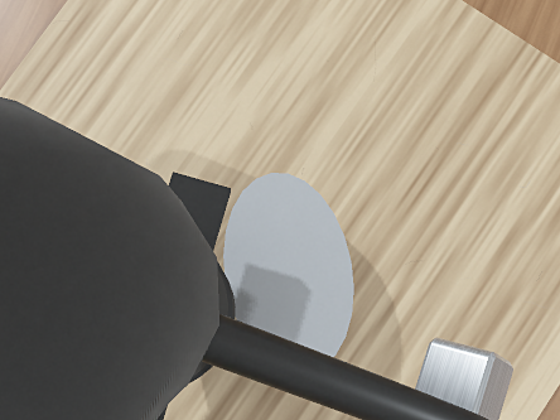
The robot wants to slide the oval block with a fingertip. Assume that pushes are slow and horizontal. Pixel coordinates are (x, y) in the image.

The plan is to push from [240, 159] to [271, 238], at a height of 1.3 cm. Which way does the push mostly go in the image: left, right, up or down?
down

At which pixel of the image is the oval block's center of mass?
[287, 275]

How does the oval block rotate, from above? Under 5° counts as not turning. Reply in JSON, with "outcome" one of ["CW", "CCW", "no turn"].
{"outcome": "no turn"}
